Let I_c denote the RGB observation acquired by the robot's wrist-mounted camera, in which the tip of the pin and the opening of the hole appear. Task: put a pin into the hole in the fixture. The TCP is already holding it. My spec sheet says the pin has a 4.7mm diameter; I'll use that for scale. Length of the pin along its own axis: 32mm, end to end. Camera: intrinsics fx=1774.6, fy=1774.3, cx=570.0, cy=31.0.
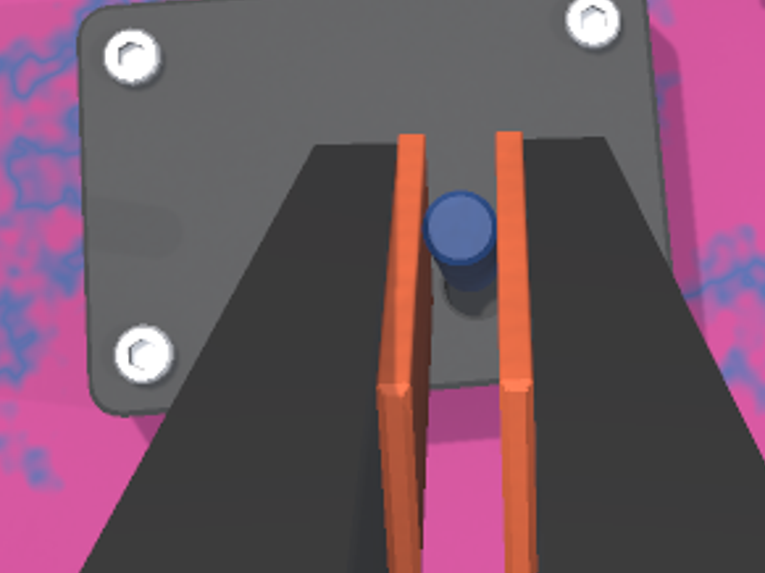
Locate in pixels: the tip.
[470, 262]

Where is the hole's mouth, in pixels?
[476, 284]

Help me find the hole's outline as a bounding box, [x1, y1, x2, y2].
[444, 251, 508, 316]

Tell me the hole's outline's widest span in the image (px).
65 px

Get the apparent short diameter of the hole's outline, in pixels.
64 px

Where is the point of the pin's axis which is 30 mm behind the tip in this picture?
[460, 230]

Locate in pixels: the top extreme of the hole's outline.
[476, 251]

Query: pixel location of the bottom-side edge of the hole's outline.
[476, 316]

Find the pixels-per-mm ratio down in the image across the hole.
10.9

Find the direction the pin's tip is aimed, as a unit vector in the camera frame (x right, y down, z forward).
[-0.04, 0.20, 0.98]

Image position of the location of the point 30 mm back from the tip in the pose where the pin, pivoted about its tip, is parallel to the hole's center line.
[458, 231]

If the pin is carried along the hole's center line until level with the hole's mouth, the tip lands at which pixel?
[476, 280]

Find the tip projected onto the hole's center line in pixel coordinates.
[470, 267]

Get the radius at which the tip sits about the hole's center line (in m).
0.000 m
